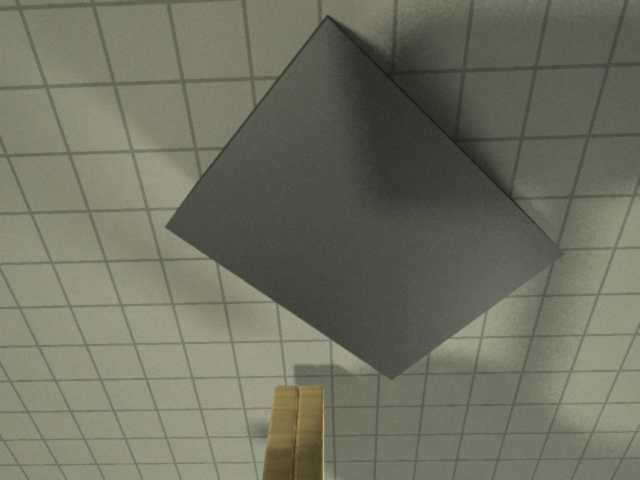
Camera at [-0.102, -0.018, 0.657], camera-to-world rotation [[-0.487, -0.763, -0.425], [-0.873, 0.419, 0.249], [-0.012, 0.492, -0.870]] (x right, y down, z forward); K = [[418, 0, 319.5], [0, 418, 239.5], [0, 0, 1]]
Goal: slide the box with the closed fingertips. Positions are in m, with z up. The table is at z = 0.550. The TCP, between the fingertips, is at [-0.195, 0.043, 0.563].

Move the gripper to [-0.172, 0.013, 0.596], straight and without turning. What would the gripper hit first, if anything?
Nothing

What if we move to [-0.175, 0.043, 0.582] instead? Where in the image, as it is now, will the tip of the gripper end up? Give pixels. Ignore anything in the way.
[256, 407]
